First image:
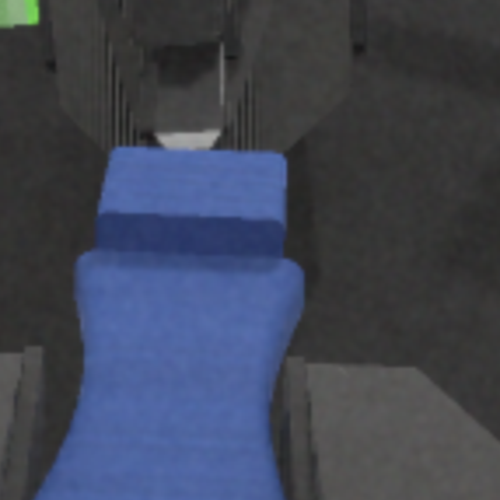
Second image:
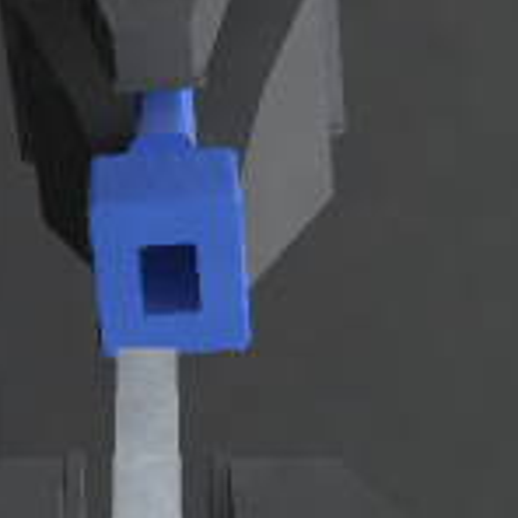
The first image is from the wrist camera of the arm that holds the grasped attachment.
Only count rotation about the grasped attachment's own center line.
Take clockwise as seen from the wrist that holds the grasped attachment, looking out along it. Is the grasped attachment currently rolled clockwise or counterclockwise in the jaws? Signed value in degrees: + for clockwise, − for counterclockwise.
-1.5
